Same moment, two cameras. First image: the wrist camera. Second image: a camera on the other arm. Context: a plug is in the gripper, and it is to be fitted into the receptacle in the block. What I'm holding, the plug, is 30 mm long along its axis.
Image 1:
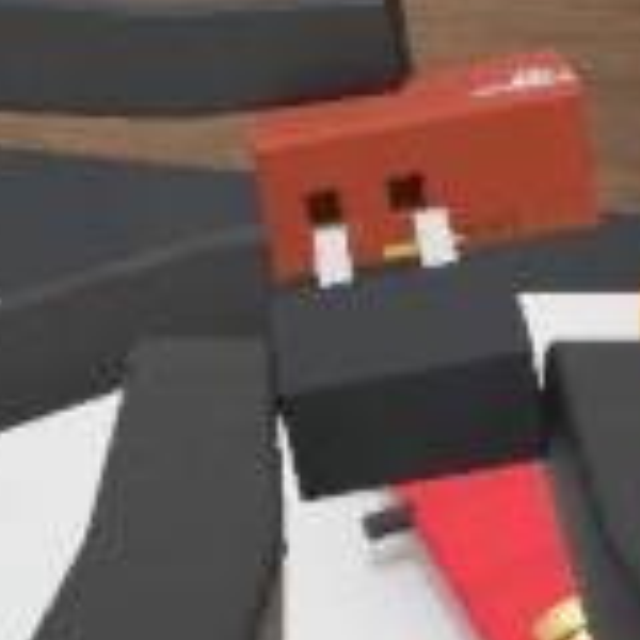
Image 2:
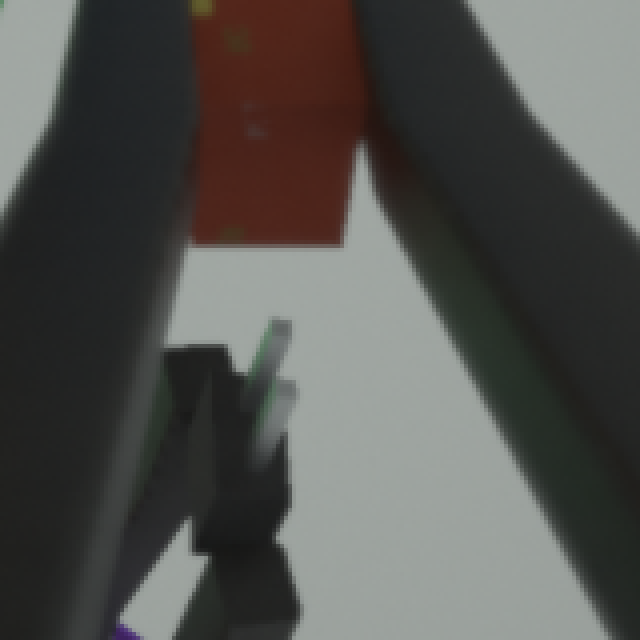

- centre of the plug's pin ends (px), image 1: [381, 234]
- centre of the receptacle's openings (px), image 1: [364, 202]
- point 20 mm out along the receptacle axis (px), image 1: [373, 260]
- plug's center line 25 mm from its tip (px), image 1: [408, 390]
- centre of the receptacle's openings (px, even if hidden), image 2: [253, 173]
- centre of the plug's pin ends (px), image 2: [284, 357]
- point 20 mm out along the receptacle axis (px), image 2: [241, 300]
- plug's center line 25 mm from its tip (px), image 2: [232, 474]
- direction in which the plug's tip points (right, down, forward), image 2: [0.18, -0.71, -0.68]
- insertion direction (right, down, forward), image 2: [0.00, -0.73, -0.69]
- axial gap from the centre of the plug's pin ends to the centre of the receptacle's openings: 31.8 mm
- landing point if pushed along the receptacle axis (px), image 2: [309, 165]
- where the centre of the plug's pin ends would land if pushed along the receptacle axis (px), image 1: [366, 145]

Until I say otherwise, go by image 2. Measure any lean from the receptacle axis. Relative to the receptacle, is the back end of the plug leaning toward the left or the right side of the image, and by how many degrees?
Toward the left side, 10.0 degrees

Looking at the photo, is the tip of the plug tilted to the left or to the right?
To the right.

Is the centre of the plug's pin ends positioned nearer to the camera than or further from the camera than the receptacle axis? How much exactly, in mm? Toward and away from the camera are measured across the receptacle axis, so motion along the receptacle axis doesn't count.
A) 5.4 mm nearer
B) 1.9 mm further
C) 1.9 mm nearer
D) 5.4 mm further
B

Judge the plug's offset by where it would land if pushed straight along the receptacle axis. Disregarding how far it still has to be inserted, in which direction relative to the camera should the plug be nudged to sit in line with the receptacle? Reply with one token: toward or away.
toward

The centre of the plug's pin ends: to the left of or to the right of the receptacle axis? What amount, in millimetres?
right, 5.2 mm

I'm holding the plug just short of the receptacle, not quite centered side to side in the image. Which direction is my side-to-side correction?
Leftward.

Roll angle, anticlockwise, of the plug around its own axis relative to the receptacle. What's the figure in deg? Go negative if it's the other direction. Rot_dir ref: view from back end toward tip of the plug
+0.9

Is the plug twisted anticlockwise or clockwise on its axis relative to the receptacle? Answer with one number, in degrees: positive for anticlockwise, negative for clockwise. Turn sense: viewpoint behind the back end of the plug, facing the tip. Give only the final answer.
+0.9

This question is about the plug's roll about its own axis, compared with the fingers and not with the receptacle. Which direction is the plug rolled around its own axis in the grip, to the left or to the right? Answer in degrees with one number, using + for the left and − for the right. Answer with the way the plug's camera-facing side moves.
+11.8

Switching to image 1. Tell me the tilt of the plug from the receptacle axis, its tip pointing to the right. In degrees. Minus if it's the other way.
-1.9

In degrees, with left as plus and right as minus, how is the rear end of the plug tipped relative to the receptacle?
-1.9°
